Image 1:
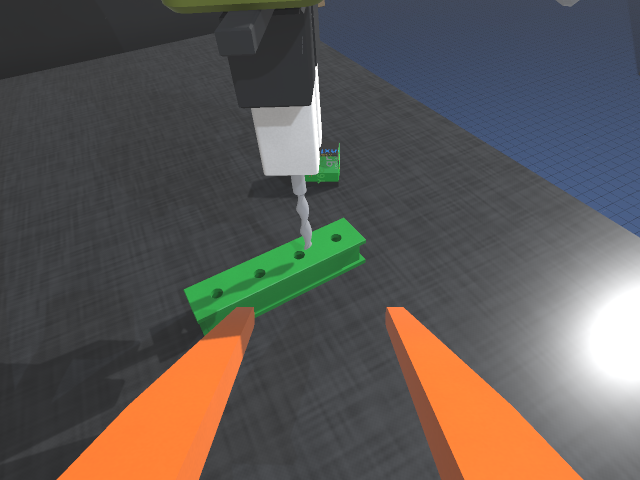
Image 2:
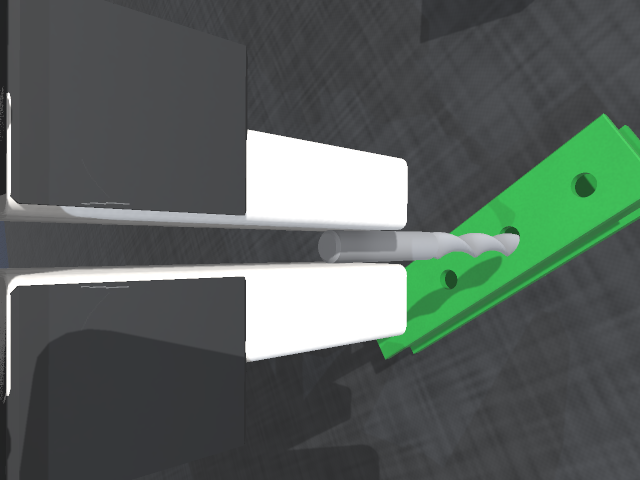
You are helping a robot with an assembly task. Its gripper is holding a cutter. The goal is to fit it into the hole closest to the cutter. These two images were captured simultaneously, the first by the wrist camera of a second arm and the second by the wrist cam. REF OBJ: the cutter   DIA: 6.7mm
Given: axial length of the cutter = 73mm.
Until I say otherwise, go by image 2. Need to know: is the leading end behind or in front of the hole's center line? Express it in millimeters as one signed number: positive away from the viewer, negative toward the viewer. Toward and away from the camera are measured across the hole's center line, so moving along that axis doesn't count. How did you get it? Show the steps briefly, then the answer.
Image 2: leading end at x=512, y=244, hole at x=509, y=237
Image 1: leading end at x=307, y=246, hole at x=299, y=255
Let g be the gap along the axis, d the offset away from image 2's camera, and s the offset downward in image 2
s ≈ 2.3 mm
In image 2 it looks -1.1 mm out along the axis: 0.46 g + 0.89 d - 0.01 s = -1.1
In image 1 it looks 4.4 mm out along the axis: 0.69 g + 0.18 d - 0.7 s = 4.4
Solving: g = 10.4 mm, d = -6.6 mm
Answer: -6.6
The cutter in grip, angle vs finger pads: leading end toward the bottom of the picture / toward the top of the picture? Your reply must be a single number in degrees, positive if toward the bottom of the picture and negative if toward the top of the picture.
-1
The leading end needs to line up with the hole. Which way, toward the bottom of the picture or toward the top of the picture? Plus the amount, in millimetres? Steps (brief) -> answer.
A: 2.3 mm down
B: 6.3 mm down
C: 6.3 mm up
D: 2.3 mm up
Leading end at x=512, y=244, hole at x=509, y=237
Gap along the axis ≈ 10.4 mm
Pushed straight in, it lands at x=529, y=245
Its miss has a component of 7.3 px toward the bottom of the picture
Scale that way ≈ 3.24 px/mm
Offset = 7.3 / 3.24 = 2.3 mm
Answer: D
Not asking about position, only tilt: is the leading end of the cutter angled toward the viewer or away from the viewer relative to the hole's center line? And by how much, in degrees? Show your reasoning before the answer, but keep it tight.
Leading end at x=512, y=244
50 mm back along its center line: x=401, y=246
If it were straight, that would be at x=403, y=240
The difference has a component of 2.3 px away from the viewer
At about 3.53 px/mm, that's 2.3 / 3.53 = 0.7 mm
Its rear end leans asin(0.7 / 50) = 1° that way, so its leading end points toward the viewer
Answer: Toward, 1°
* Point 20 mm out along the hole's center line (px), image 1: x=295, y=230
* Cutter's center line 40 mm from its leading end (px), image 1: x=300, y=191
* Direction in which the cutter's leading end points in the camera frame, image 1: [0.08, 0.69, 0.72]
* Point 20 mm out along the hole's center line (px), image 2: x=474, y=235
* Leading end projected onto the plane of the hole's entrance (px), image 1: x=309, y=258
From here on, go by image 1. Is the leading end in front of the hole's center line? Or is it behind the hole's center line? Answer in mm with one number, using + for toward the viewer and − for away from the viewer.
3.7
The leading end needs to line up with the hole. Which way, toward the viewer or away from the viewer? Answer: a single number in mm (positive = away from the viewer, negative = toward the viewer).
3.7
